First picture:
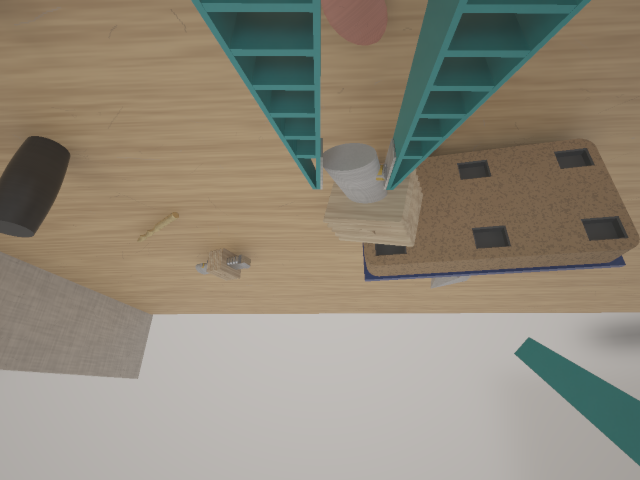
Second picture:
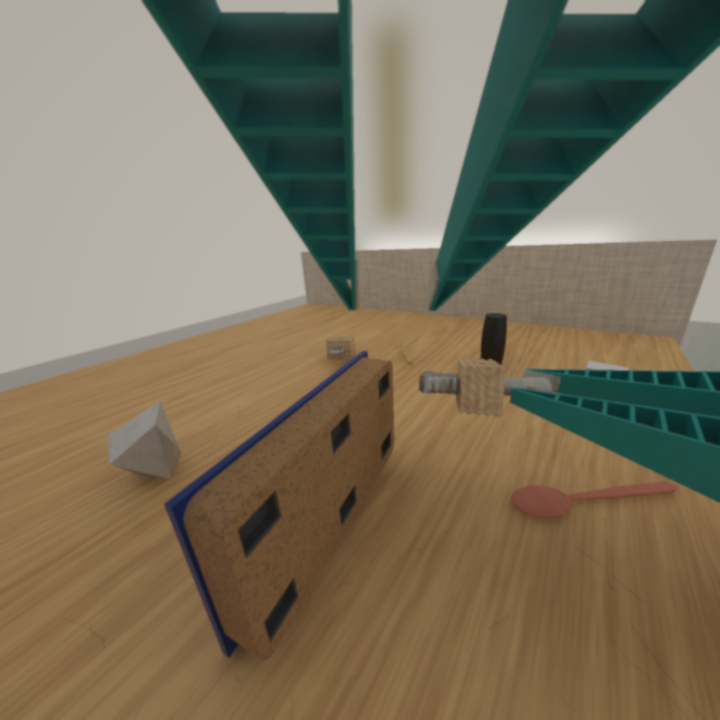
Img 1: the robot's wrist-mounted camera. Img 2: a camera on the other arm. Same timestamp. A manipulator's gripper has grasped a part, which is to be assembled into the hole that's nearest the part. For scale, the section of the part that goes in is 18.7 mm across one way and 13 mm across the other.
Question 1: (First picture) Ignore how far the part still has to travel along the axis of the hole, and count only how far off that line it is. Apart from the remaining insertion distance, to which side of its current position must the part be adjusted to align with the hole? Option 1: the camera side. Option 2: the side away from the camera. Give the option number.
2

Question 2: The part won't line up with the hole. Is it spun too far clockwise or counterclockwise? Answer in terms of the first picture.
It's spun 15.8° too far clockwise.

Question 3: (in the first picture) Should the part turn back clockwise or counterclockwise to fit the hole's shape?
counterclockwise

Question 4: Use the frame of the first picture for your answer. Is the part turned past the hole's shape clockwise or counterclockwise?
clockwise

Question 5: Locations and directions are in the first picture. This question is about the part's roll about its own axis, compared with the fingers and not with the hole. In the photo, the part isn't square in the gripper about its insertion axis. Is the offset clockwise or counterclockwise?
Clockwise

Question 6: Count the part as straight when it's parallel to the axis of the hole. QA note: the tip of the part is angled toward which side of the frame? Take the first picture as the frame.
Right
